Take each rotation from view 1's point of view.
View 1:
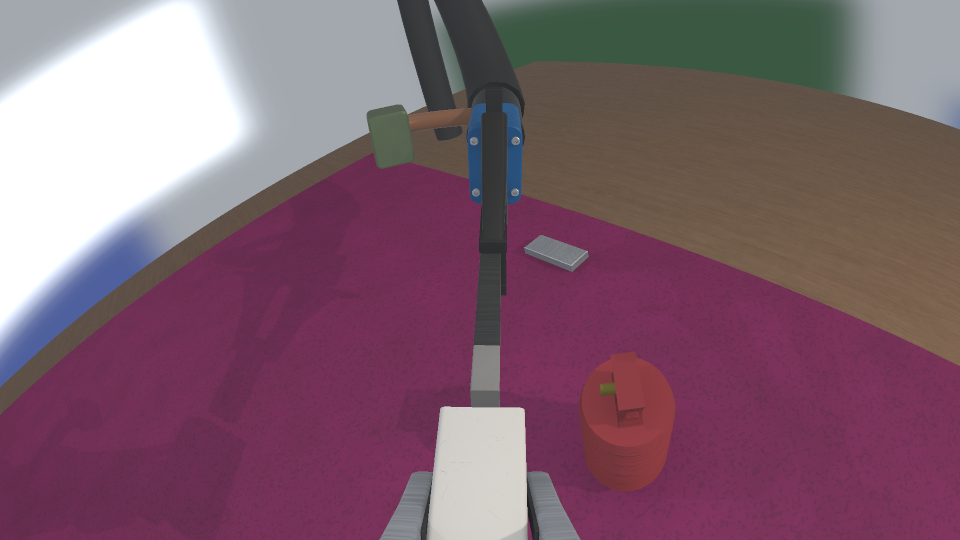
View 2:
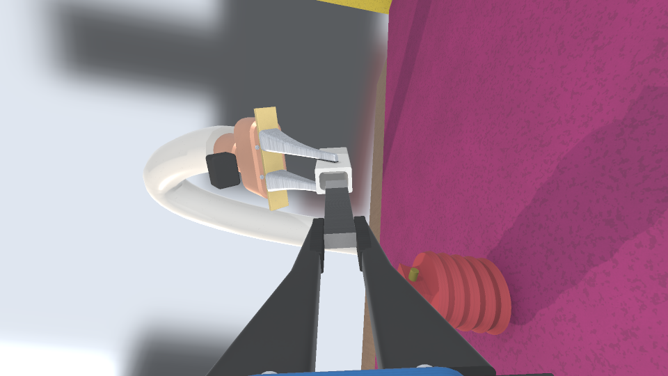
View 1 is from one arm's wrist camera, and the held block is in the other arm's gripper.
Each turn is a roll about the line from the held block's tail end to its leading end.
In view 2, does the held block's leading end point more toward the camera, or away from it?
away
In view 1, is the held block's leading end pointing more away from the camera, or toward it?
toward
